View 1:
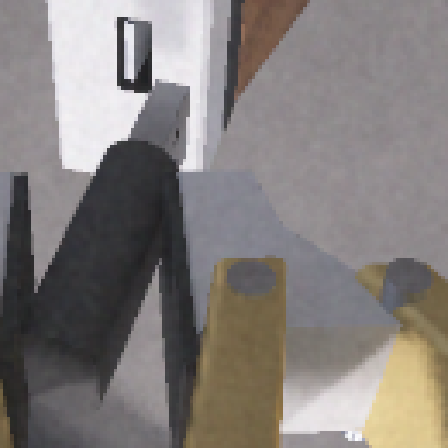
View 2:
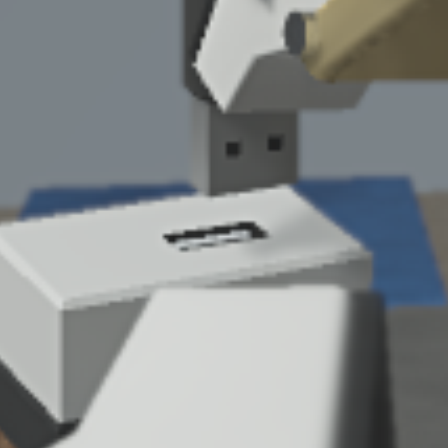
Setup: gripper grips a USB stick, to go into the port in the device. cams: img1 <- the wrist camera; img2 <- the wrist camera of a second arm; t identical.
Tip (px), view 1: (171, 117)
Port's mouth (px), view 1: (134, 56)
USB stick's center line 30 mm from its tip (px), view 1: (91, 300)
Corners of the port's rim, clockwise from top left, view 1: (115, 16), (152, 21), (152, 95), (118, 89)
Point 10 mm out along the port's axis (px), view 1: (112, 101)
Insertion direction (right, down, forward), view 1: [0.29, -0.73, 0.62]
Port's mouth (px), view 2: (216, 235)
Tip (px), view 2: (244, 185)
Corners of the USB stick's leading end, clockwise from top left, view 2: (189, 185), (281, 171), (299, 184), (206, 199)
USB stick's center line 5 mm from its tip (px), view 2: (245, 145)
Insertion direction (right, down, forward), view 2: [-0.13, 0.85, 0.50]
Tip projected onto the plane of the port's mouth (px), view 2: (241, 263)
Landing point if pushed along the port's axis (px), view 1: (190, 71)
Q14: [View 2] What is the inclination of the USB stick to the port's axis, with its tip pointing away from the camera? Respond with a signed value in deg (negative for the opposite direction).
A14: -0.9
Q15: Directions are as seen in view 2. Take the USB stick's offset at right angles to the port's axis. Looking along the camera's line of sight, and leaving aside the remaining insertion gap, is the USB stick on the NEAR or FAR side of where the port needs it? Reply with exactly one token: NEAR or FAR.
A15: NEAR
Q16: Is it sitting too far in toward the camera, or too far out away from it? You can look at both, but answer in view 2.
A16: Too far in toward the camera
